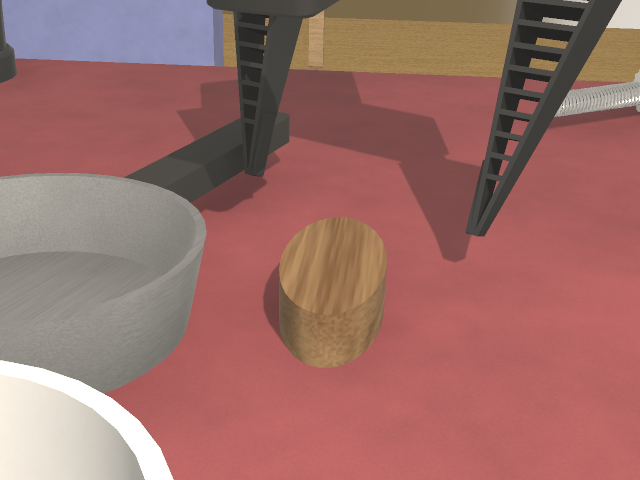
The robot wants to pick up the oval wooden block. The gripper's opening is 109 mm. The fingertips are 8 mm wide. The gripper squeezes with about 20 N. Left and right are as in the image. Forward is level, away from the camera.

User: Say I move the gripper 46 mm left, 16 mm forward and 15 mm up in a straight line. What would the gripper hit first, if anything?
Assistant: The pan
